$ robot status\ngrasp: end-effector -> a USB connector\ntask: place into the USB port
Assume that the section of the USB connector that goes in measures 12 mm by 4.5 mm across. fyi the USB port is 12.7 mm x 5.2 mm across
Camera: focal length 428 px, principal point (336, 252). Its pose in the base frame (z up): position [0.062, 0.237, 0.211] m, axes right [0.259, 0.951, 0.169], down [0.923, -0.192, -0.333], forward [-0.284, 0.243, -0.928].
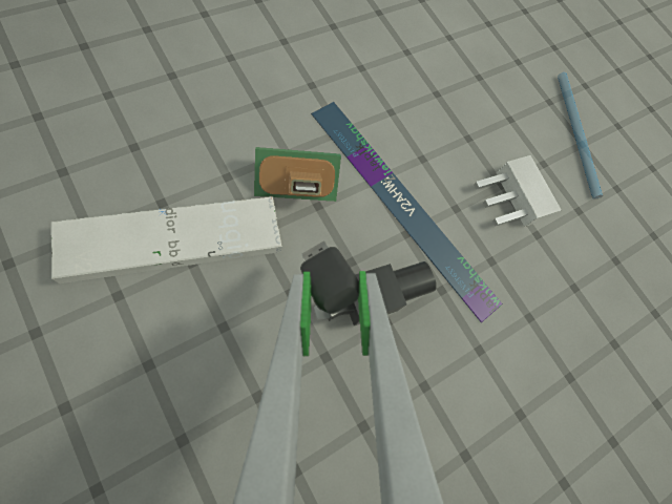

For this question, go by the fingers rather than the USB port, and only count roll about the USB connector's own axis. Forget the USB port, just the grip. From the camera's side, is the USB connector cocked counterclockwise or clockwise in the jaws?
counterclockwise
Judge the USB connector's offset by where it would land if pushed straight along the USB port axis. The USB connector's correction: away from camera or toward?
Toward the camera.
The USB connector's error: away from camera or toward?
Away from the camera.
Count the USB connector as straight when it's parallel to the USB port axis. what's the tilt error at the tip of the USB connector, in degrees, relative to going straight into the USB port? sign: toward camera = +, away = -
+2°
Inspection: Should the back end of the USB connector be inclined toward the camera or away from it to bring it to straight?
The back end should be inclined 2° toward the camera.
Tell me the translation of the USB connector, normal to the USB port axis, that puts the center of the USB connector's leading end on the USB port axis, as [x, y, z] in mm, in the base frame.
[-14.5, 0.2, 13.9]
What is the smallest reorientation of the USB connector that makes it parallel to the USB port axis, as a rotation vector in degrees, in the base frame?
[6, -1, -6]
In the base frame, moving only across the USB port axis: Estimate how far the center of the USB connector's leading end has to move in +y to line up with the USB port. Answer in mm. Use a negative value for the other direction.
0.2
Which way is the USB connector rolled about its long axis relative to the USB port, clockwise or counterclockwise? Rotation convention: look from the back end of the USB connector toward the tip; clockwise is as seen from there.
Counterclockwise
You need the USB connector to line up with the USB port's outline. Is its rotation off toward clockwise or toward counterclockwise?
It's off toward counterclockwise.
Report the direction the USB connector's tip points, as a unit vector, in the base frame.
[-0.70, 0.04, -0.71]
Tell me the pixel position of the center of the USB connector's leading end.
(314, 250)
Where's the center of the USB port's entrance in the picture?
(306, 187)
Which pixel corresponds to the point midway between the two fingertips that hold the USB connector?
(334, 286)
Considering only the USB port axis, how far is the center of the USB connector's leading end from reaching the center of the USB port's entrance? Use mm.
31.7 mm
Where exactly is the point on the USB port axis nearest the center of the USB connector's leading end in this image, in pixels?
(311, 208)
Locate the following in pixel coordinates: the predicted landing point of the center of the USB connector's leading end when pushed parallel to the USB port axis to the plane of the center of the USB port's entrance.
(309, 224)
